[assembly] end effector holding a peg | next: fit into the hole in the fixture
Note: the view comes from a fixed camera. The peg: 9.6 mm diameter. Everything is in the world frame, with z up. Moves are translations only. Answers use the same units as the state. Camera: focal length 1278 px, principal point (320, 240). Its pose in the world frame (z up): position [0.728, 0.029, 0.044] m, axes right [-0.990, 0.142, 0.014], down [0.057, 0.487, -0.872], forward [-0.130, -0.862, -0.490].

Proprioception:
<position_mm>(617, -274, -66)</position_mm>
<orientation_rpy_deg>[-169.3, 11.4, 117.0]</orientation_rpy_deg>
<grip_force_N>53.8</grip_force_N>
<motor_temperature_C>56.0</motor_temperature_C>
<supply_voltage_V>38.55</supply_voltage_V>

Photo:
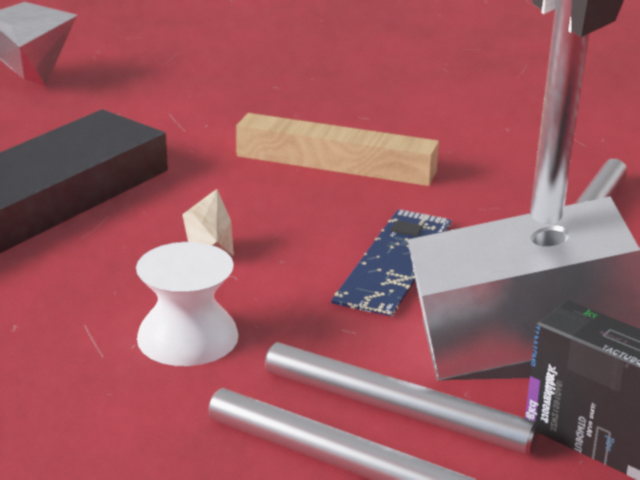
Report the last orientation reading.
[-169.3, 11.4, 117.0]

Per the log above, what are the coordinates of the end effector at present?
(617, -274, -66)
